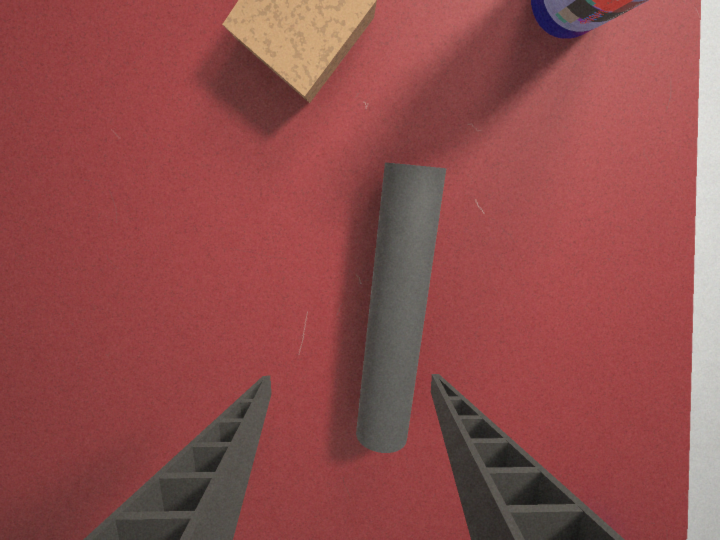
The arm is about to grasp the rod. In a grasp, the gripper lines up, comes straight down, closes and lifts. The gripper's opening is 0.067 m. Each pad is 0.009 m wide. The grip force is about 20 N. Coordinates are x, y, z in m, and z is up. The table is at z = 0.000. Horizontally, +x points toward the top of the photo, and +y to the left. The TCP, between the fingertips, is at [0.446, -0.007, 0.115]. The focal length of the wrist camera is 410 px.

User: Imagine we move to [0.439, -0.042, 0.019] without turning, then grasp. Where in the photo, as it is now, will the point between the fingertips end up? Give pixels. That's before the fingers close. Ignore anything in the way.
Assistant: [405, 315]

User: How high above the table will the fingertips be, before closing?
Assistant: 0.019 m

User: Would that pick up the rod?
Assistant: Yes
